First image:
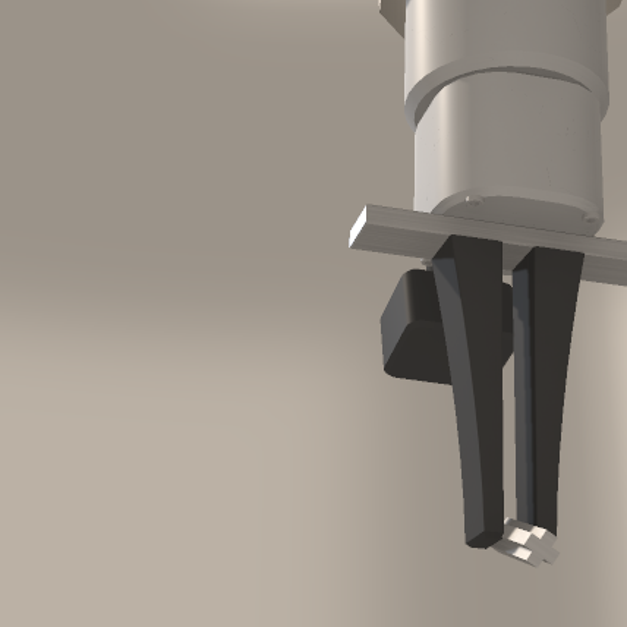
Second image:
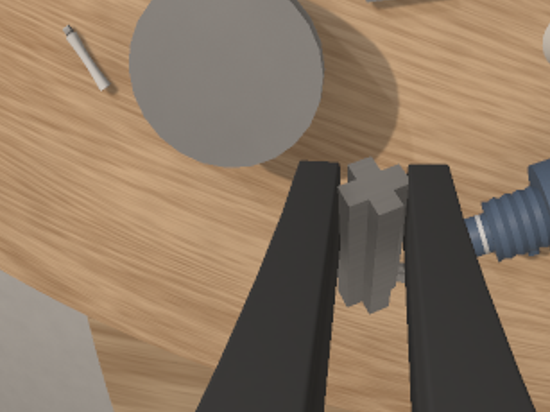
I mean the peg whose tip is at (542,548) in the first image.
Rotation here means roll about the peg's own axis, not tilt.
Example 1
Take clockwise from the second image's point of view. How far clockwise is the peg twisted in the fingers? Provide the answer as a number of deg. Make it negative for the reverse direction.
-28
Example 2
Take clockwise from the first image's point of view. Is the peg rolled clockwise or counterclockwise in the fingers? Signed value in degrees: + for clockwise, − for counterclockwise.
28
